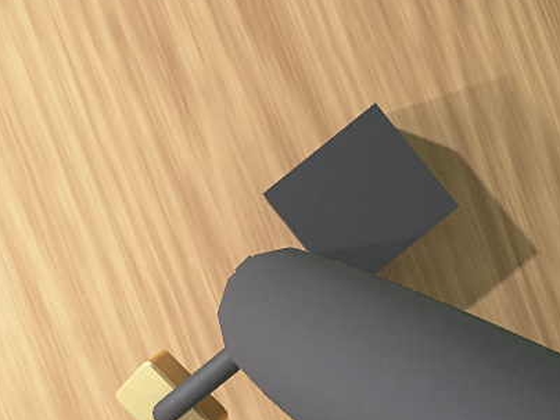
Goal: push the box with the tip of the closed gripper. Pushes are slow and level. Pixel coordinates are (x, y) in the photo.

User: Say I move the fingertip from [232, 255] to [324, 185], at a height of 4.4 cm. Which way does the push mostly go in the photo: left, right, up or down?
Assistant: right

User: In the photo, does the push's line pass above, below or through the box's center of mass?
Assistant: Above it

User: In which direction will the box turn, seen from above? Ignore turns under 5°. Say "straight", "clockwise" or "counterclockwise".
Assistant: clockwise
